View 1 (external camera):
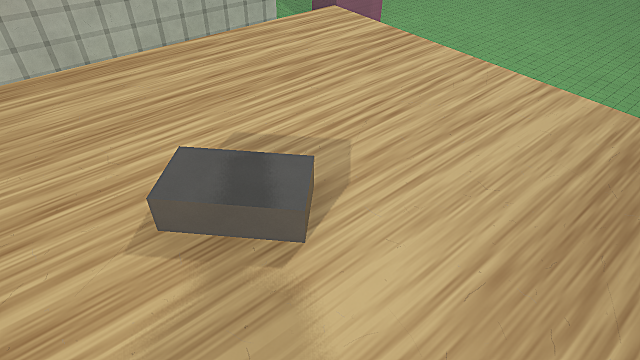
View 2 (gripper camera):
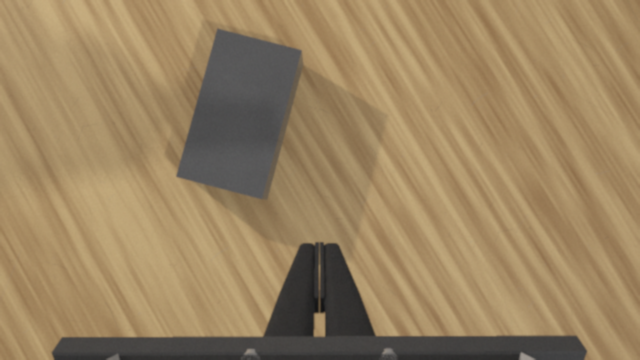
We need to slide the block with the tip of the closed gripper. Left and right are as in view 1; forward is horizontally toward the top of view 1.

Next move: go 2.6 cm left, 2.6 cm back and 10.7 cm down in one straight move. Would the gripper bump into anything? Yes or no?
No
